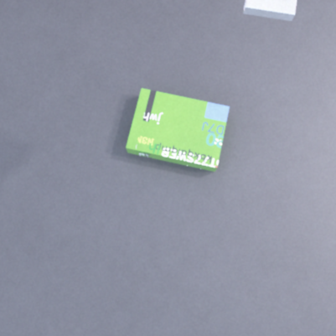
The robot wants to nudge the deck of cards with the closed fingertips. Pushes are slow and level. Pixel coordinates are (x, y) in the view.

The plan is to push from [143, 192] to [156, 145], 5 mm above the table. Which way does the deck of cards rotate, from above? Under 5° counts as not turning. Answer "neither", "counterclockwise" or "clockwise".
clockwise
